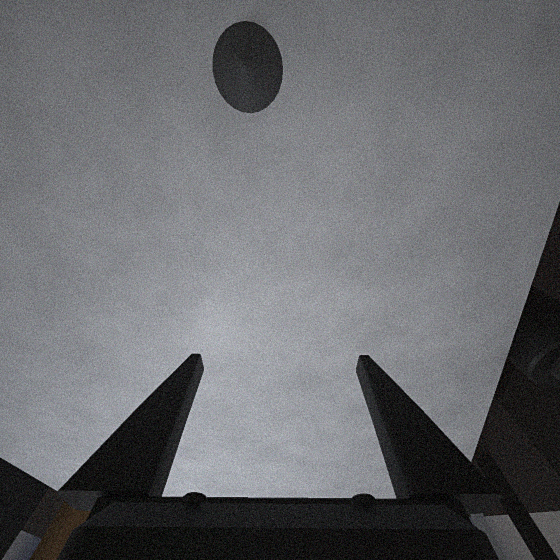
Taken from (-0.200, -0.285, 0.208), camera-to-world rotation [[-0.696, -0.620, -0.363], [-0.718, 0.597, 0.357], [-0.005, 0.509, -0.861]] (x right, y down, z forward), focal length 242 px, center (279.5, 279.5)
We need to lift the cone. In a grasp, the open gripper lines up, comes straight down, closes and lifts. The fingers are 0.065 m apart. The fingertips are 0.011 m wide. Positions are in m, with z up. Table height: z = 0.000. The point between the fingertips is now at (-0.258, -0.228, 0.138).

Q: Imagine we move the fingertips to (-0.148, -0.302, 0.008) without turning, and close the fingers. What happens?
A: It slips out of the fingers as they lift.

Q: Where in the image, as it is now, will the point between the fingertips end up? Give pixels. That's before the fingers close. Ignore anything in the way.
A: (241, 42)

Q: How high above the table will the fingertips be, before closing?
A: 0.008 m
